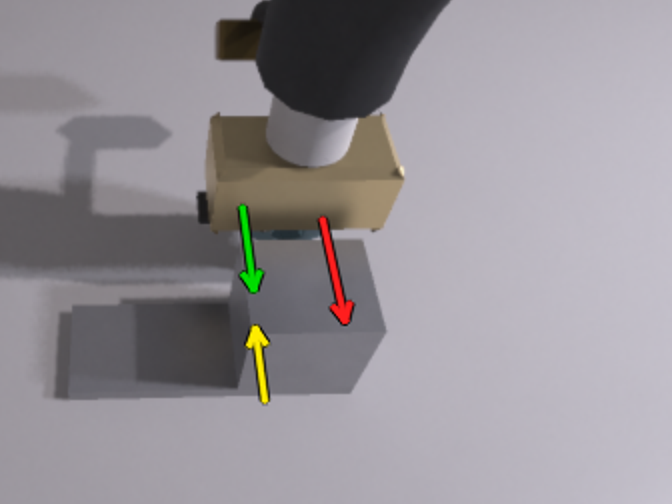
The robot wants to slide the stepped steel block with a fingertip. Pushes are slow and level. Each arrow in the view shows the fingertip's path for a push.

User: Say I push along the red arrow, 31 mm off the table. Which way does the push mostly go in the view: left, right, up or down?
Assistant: down

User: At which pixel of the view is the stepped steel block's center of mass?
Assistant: [273, 324]

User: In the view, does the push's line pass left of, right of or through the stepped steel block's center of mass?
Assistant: Right of it

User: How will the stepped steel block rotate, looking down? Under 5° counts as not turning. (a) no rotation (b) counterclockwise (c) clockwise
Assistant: c
